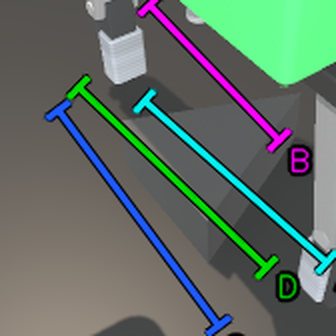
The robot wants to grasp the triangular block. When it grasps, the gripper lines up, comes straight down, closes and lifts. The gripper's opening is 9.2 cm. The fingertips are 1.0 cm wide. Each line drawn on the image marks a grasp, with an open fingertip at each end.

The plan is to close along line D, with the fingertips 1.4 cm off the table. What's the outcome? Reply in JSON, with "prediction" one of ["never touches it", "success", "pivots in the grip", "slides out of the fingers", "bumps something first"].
{"prediction": "success"}
